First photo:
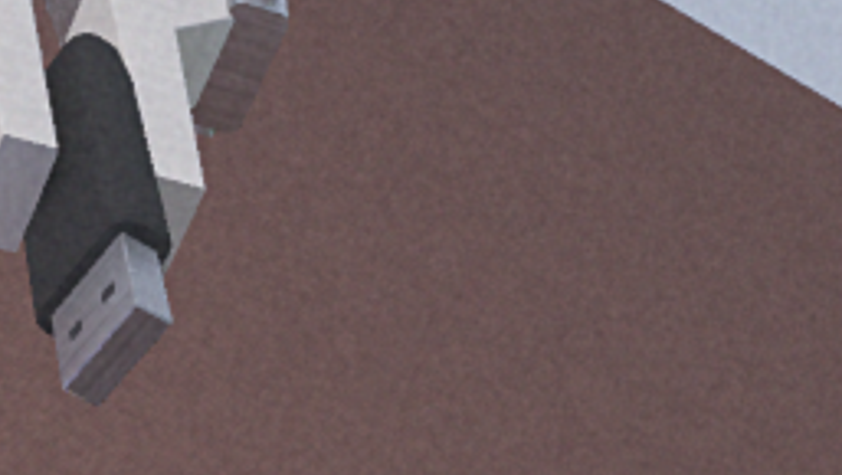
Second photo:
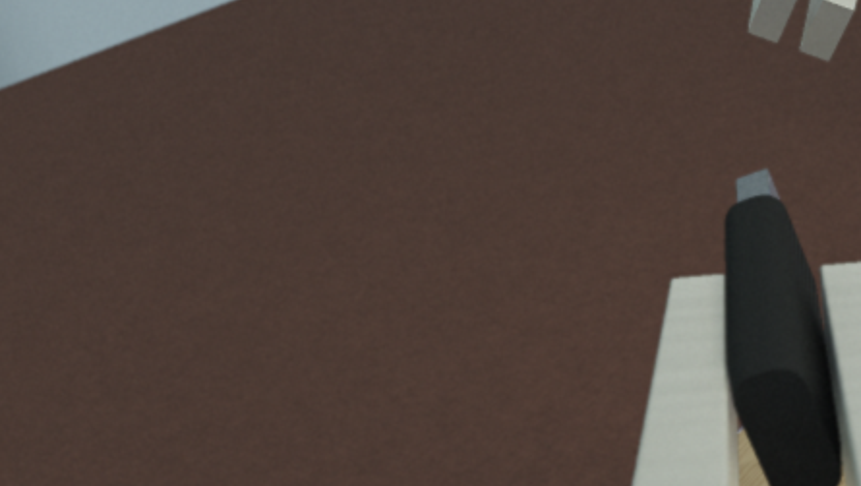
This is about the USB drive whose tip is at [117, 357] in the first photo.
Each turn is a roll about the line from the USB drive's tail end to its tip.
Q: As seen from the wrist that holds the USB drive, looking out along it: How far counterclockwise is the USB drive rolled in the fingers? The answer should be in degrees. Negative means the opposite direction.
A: 15

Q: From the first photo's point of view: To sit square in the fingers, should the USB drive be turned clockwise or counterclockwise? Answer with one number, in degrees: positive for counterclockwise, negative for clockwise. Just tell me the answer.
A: 15

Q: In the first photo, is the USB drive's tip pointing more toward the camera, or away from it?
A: toward

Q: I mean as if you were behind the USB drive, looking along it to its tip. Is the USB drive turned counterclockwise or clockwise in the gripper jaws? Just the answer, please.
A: counterclockwise

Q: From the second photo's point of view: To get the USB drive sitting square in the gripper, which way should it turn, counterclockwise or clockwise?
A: clockwise

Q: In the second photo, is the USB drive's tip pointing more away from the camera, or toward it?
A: away
